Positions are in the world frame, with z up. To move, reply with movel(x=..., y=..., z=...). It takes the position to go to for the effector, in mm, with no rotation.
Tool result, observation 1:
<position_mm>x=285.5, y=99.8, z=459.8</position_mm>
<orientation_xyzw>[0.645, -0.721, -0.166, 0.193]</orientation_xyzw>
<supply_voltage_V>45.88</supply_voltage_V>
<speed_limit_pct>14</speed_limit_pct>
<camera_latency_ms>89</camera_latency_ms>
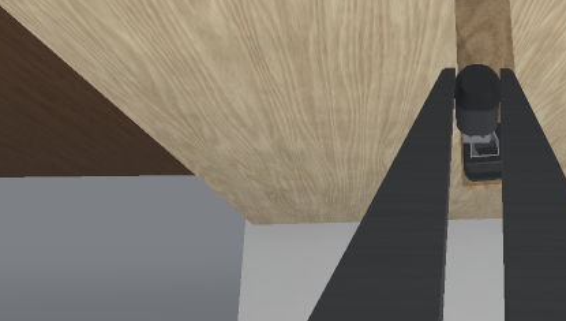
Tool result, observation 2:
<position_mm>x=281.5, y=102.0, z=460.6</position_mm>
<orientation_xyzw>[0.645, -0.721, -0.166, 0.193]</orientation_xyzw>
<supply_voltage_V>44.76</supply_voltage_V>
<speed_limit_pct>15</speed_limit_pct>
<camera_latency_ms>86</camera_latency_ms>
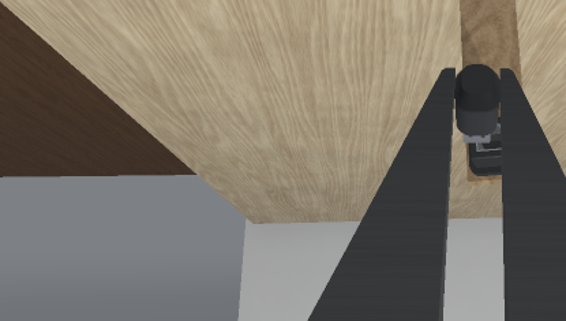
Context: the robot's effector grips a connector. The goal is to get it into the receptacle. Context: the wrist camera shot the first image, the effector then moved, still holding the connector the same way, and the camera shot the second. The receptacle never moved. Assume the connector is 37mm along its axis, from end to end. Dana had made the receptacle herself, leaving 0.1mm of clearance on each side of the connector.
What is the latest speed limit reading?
15%
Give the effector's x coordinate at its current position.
281.5 mm
